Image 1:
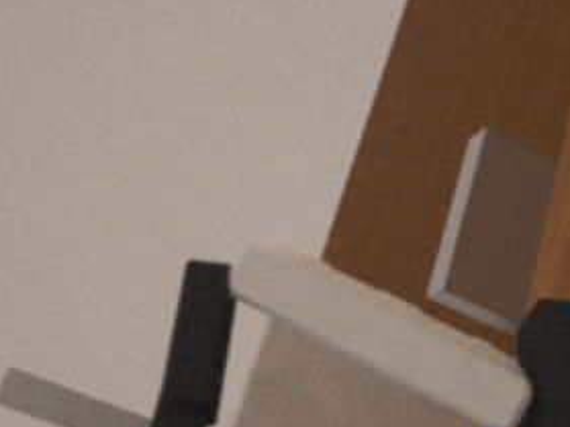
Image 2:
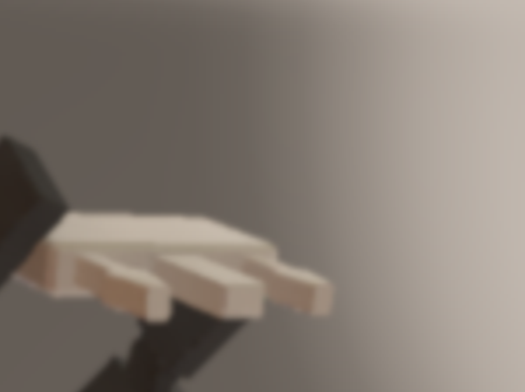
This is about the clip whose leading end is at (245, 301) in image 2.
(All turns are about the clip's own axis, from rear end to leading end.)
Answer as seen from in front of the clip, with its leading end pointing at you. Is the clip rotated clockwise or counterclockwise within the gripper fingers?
Counterclockwise
